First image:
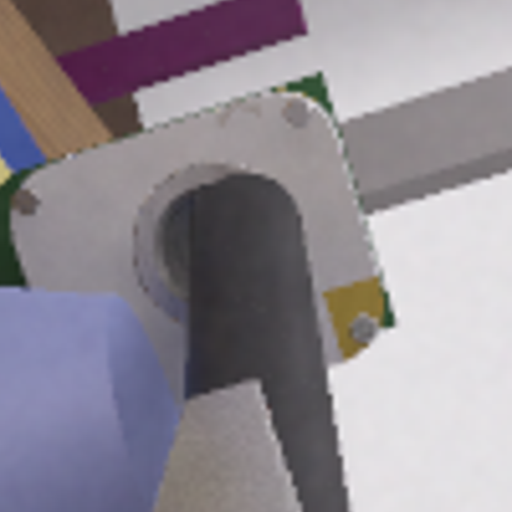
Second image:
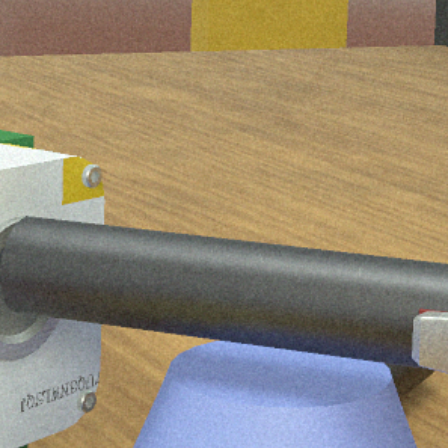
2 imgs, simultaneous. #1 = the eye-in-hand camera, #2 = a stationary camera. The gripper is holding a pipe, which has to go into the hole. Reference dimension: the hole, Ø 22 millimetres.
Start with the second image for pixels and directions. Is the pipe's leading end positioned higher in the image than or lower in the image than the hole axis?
higher
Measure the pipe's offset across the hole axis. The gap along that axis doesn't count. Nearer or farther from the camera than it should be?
nearer
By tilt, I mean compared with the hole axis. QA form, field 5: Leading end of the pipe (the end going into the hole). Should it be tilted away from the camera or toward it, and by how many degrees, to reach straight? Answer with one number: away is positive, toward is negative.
15°
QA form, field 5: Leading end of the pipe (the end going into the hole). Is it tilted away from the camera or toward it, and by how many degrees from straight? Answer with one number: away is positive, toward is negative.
-15°
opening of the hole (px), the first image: (216, 248)
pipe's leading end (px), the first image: (245, 226)
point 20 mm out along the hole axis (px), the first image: (206, 262)
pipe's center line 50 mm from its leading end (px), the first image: (253, 340)
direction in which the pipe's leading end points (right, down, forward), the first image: [0.00, -0.48, 0.88]
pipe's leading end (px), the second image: (24, 264)
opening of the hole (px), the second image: (21, 289)
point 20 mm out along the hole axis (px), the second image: (86, 306)
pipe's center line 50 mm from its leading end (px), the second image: (229, 289)
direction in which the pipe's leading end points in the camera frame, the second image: [-0.94, -0.06, 0.33]
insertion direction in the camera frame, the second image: [-0.81, -0.10, 0.58]
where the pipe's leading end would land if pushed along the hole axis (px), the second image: (14, 261)
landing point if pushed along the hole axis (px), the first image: (246, 225)
